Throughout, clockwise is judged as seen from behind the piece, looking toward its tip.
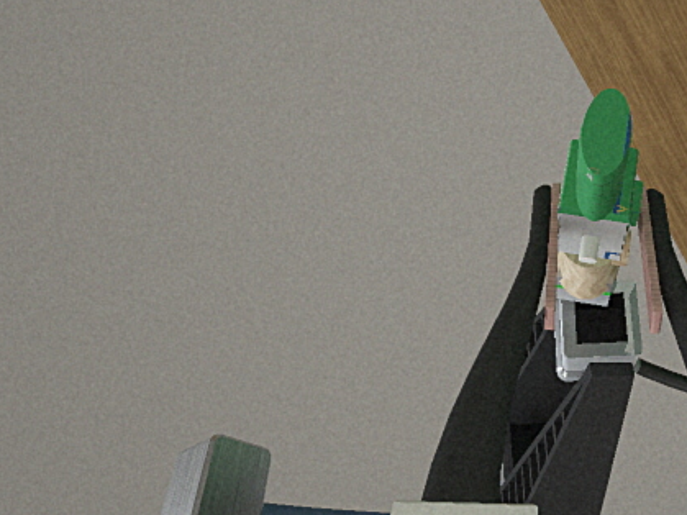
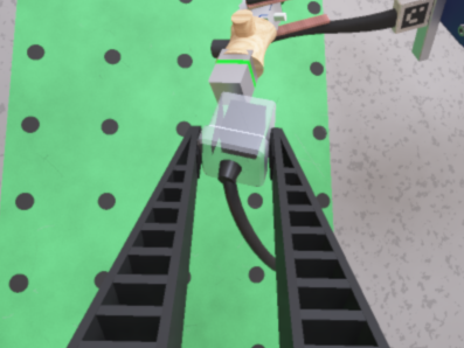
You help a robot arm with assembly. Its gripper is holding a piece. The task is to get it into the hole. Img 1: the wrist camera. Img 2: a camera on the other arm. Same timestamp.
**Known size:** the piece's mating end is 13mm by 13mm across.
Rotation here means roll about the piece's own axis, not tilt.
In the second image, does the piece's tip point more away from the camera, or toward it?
Toward
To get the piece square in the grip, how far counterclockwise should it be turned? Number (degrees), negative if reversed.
7
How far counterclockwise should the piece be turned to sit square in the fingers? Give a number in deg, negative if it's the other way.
7
